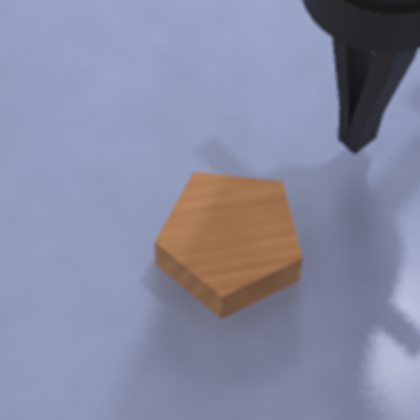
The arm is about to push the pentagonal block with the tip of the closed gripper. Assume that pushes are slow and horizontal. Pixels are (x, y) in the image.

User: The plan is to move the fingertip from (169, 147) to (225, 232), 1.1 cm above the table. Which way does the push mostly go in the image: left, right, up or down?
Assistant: down

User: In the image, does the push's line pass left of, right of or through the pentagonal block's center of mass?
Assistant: Through it

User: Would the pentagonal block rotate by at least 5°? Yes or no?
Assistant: No
